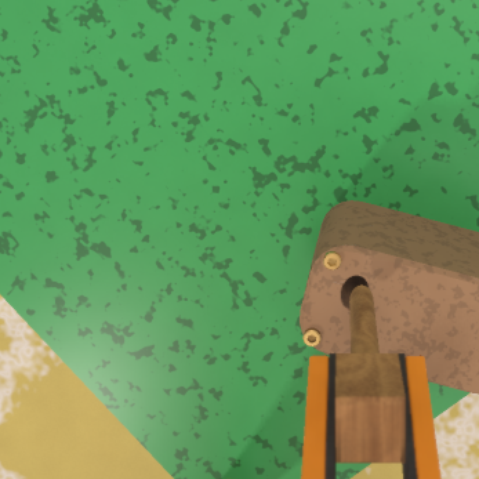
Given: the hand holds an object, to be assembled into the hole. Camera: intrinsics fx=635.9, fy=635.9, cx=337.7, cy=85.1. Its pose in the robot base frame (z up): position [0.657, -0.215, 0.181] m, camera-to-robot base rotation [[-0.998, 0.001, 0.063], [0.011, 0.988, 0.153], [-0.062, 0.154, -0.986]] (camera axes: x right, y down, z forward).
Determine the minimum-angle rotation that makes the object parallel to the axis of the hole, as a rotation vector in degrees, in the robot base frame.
[-4, 3, 0]
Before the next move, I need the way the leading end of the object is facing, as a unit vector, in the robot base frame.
[0.06, 0.06, -1.00]
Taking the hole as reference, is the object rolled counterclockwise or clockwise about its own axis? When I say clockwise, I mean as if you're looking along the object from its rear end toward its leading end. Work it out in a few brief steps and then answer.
Across its leading end, its midline runs from (349, 301) to (373, 301)
Matched to the hole, that would run from (350, 298) to (373, 303)
So it's rolled about 15° counterclockwise
=> counterclockwise
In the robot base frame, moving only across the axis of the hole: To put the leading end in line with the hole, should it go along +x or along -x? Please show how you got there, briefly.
Move right ≈ -2.1 mm, along [-1.00, 0.07, 0.00]
Move farther from the camera ≈ 1.6 mm, along [0.07, 1.00, 0.00]
x: -2.1 × -1.0 + 1.6 × 0.07 = 2.2 mm
=> +x
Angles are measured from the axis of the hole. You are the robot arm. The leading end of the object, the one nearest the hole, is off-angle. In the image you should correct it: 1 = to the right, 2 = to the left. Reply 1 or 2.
1
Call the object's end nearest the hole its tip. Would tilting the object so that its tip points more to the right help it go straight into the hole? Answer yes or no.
yes
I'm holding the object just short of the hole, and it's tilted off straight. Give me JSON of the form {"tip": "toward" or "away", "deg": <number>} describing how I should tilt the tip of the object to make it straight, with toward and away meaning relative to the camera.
{"tip": "toward", "deg": 4}
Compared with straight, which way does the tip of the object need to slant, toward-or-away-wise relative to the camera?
Toward the camera
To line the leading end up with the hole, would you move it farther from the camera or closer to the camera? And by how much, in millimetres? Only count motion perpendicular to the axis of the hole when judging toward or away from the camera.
farther, 1.6 mm
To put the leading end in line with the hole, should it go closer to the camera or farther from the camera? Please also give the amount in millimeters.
farther, 1.6 mm
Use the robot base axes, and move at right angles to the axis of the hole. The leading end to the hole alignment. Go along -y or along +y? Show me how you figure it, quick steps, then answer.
Move right ≈ -2.1 mm, along [-1.00, 0.07, 0.00]
Move farther from the camera ≈ 1.6 mm, along [0.07, 1.00, 0.00]
y: -2.1 × 0.07 + 1.6 × 1.0 = 1.5 mm
=> +y
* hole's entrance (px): (354, 293)
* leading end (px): (361, 301)
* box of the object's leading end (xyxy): [349, 285, 373, 317]
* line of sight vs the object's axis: 24°
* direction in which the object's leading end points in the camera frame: [0.01, -0.09, 1.00]
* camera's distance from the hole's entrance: 20.1 cm
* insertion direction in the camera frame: [0.06, -0.15, 0.99]
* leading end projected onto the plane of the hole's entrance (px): (362, 288)
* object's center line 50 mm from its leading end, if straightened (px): (355, 417)
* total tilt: 5°
